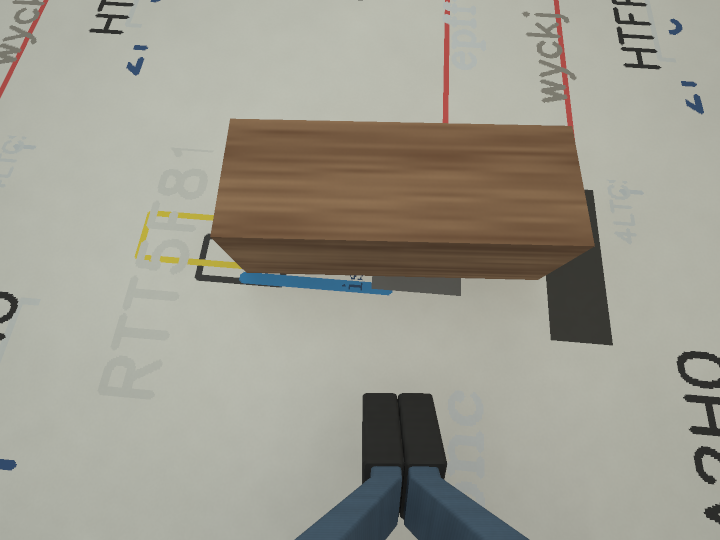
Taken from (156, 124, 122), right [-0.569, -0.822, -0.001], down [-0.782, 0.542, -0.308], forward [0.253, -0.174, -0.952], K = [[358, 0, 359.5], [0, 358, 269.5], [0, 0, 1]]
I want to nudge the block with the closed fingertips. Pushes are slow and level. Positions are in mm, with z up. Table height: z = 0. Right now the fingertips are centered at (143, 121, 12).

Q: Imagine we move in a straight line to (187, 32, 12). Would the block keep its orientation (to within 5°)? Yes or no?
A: No

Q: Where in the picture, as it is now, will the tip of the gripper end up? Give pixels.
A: (522, 158)

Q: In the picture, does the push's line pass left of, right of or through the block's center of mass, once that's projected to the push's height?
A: Right of it

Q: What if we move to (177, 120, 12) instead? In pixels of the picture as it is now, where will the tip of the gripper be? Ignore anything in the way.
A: (331, 319)

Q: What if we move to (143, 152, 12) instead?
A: (302, 492)

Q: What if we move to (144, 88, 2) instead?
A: (471, 354)
